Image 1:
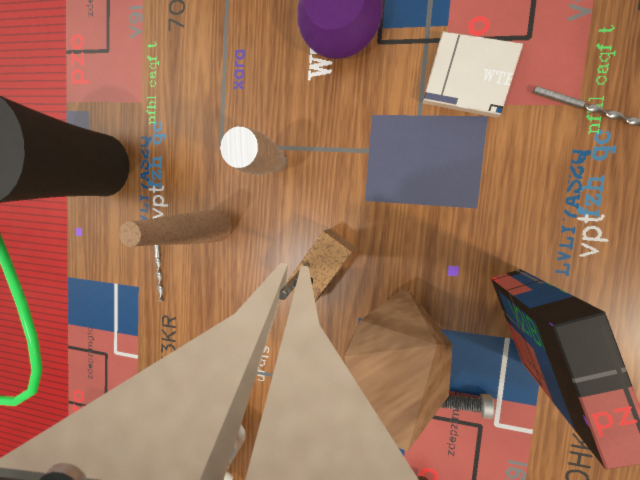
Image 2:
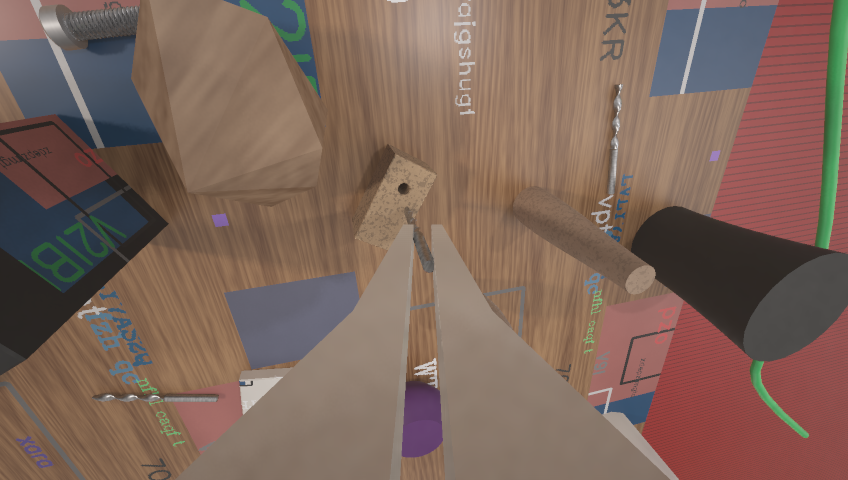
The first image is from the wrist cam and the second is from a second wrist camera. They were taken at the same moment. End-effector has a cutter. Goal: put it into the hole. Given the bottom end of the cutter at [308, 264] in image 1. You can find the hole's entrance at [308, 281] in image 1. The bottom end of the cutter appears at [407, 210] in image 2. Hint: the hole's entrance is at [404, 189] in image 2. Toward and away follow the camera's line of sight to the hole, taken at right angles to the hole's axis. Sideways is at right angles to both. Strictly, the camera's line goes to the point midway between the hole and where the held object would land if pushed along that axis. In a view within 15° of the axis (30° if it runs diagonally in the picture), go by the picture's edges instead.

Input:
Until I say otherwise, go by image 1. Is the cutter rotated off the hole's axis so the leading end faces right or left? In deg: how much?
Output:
4° left
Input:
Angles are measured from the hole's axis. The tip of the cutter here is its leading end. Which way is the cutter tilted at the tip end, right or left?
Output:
Left
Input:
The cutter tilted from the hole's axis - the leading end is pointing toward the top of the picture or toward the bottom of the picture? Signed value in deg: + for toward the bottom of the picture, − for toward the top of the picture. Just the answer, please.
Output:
-4
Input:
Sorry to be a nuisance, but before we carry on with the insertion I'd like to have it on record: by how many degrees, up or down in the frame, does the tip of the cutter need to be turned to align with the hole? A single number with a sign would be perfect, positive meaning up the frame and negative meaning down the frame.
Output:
-4°
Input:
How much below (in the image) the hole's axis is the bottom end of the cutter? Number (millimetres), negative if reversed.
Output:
-9.3
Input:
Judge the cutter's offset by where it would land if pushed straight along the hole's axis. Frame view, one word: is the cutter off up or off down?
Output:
up
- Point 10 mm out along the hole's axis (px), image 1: [304, 284]
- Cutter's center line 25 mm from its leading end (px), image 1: [298, 276]
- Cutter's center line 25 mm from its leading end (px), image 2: [415, 230]
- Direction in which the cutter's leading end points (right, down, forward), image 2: [-0.15, -0.37, 0.92]
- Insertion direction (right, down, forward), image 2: [-0.22, -0.42, 0.88]
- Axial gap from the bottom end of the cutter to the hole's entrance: 0.3 mm
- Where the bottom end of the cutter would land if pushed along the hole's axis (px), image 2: [407, 210]
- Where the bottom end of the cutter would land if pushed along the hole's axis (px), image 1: [308, 264]
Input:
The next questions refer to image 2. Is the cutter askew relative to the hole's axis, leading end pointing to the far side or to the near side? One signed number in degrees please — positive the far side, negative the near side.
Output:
5
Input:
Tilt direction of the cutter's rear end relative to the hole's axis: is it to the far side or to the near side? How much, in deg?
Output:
5° to the near side
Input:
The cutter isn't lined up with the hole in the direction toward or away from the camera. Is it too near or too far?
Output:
Too far
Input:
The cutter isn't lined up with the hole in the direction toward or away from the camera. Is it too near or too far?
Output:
Too far
